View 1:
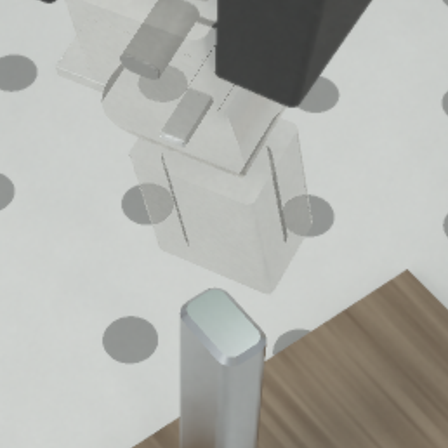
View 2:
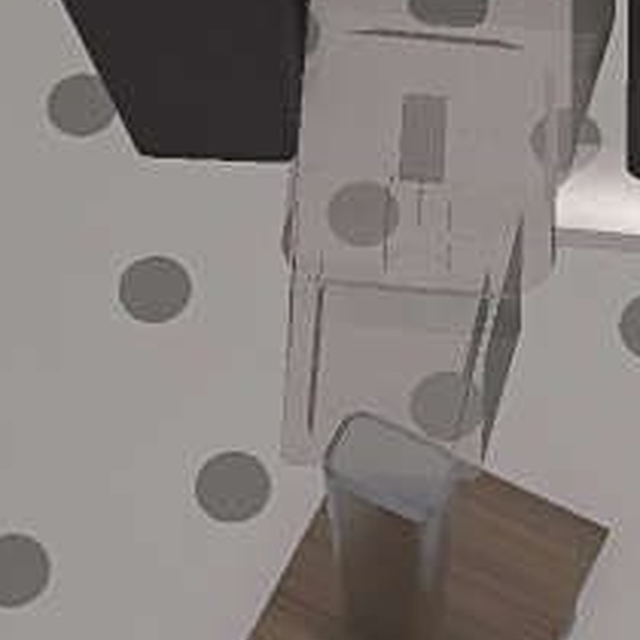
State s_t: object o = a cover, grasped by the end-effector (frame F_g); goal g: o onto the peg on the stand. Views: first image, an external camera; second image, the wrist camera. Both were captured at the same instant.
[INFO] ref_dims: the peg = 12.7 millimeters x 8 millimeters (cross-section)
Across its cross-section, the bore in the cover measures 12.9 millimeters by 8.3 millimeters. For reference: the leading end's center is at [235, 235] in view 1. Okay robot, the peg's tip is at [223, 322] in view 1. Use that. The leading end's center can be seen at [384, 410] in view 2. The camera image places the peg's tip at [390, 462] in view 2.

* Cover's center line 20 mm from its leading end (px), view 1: [215, 152]
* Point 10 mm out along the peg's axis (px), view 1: [225, 282]
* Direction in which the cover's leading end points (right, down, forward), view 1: [0.14, 0.52, 0.84]
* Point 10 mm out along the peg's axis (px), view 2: [389, 426]
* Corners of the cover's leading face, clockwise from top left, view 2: [290, 341], [483, 357], [480, 482], [279, 466]
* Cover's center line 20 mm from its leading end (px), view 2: [405, 278]
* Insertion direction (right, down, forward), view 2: [0.00, 0.28, 0.96]
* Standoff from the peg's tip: 18.8 mm
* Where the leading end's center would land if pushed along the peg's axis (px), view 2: [386, 480]
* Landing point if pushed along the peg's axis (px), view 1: [231, 314]
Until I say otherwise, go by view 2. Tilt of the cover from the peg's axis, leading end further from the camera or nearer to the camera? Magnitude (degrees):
9 degrees nearer
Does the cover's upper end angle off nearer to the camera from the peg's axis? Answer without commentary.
No
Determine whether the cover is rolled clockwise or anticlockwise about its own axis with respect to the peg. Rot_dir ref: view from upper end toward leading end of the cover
Anticlockwise
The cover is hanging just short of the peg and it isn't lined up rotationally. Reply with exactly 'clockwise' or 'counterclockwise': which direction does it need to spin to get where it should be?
clockwise
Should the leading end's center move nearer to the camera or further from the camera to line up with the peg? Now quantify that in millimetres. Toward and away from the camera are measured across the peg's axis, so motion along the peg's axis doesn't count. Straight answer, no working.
1.8 mm further
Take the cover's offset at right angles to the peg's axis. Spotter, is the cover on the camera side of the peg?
Yes
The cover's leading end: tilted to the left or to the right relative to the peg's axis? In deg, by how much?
5 degrees left
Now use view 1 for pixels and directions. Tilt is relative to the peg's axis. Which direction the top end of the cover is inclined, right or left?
It is inclined to the left.
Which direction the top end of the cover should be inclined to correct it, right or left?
It should be inclined to the right.
